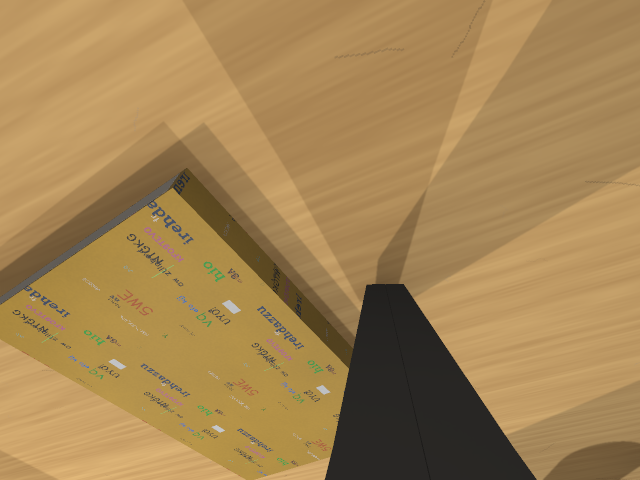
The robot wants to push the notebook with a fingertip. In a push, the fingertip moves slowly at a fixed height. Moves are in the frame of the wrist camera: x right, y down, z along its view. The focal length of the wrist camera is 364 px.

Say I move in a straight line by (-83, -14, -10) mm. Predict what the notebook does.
It slides, and turns counterclockwise by about 30° (seen from above).

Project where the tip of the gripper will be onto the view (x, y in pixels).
(102, 259)

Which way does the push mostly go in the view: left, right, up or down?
left

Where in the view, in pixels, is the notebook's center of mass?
(227, 372)
